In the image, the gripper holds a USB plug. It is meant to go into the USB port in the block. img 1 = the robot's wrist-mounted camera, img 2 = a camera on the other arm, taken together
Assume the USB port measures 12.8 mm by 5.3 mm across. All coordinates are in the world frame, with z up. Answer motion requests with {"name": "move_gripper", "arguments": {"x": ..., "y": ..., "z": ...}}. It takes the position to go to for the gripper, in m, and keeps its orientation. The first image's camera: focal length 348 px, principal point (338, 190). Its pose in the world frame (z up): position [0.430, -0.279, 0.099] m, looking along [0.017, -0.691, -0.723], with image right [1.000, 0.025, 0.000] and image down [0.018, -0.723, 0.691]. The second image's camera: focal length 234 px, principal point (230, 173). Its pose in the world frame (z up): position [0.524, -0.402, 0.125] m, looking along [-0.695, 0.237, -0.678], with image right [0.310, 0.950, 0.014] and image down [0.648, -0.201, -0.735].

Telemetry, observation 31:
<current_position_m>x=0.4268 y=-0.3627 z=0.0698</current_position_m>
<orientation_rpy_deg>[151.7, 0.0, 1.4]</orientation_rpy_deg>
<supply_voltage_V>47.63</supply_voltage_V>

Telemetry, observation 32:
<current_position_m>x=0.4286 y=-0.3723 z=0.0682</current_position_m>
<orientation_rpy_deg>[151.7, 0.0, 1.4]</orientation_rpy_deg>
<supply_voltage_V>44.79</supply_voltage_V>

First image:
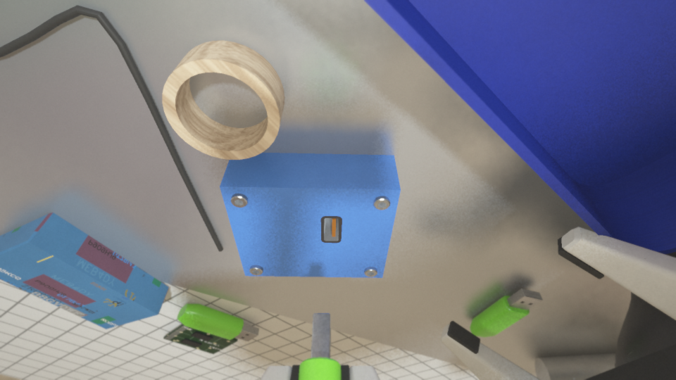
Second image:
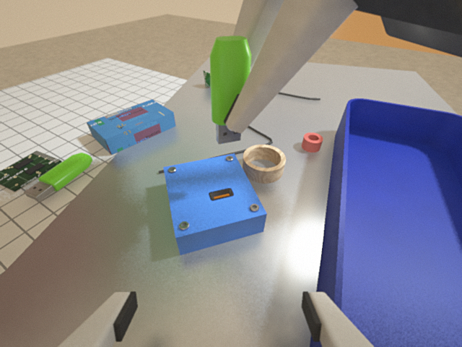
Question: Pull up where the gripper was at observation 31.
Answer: x=0.4268 y=-0.3627 z=0.0698
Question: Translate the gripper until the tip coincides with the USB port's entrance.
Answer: {"name": "move_gripper", "arguments": {"x": 0.4306, "y": -0.3773, "z": 0.0309}}
